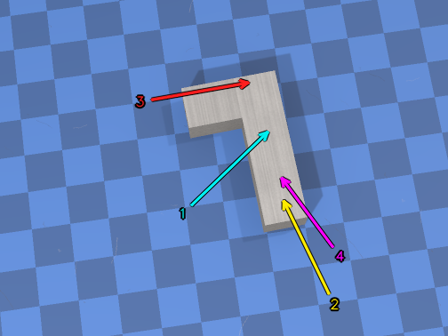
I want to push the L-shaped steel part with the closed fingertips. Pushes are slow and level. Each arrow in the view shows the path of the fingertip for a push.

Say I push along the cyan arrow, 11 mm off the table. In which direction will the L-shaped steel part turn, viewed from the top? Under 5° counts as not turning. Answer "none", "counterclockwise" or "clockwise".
counterclockwise
